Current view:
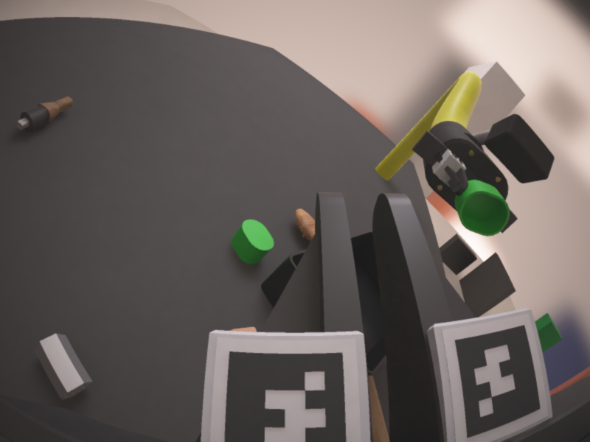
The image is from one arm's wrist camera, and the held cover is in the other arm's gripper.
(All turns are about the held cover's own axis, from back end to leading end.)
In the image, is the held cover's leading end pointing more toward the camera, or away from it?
toward

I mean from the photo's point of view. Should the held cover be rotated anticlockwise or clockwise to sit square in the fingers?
clockwise

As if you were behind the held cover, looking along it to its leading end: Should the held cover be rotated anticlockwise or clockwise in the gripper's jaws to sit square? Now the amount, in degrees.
22.7° anticlockwise
